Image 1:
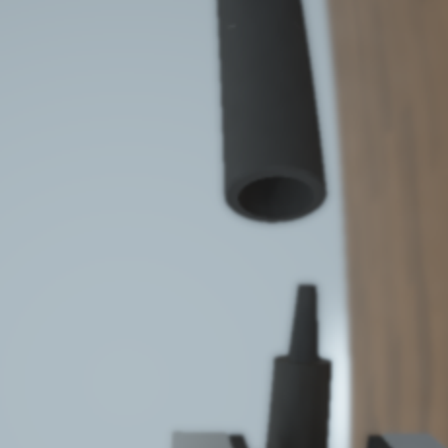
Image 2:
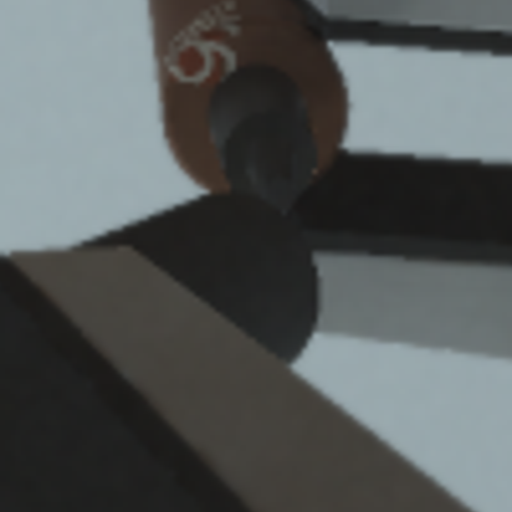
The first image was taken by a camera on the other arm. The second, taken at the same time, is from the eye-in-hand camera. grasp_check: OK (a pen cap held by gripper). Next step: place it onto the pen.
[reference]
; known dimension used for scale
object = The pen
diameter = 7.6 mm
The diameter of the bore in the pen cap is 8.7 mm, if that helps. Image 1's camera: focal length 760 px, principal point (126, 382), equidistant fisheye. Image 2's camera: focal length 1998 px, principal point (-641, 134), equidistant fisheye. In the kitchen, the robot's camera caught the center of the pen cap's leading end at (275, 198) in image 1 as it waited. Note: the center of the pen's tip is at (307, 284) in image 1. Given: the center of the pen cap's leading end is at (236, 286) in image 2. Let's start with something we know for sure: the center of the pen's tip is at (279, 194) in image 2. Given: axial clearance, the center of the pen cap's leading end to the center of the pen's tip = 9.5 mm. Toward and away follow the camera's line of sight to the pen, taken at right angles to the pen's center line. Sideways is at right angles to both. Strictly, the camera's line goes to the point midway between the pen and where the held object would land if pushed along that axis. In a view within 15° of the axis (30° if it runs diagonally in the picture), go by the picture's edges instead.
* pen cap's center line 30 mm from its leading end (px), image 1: (260, 15)
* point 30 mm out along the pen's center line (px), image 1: (312, 18)
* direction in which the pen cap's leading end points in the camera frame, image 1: [-0.04, 0.94, -0.33]
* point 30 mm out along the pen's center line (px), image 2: (324, 363)
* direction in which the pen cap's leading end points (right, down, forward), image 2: [0.78, -0.15, 0.61]
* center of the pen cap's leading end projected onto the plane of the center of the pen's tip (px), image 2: (227, 238)
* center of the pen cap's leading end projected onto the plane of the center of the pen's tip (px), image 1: (273, 280)
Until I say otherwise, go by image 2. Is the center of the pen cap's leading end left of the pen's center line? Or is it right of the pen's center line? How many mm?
left, 4.0 mm
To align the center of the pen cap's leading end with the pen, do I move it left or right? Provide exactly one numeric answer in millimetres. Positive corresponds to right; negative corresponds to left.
+4.0
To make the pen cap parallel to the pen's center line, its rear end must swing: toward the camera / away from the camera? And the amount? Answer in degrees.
away, 13°
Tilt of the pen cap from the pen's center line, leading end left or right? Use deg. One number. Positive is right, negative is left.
+28
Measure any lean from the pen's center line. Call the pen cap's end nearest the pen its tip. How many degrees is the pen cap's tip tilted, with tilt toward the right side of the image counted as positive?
28°
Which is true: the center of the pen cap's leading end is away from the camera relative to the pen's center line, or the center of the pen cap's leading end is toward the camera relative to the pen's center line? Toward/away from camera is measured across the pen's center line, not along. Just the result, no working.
away
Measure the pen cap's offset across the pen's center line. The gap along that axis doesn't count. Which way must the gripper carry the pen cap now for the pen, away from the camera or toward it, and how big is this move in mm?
Toward the camera, 2.1 mm.
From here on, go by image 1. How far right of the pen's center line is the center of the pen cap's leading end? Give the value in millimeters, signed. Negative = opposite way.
-3.9
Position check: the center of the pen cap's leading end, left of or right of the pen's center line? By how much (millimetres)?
left, 3.9 mm
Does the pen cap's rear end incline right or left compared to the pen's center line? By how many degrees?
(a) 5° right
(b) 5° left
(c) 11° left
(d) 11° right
b
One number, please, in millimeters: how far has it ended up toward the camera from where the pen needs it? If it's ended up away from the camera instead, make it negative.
-2.3 mm
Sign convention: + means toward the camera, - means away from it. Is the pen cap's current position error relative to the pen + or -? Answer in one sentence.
The error is -.
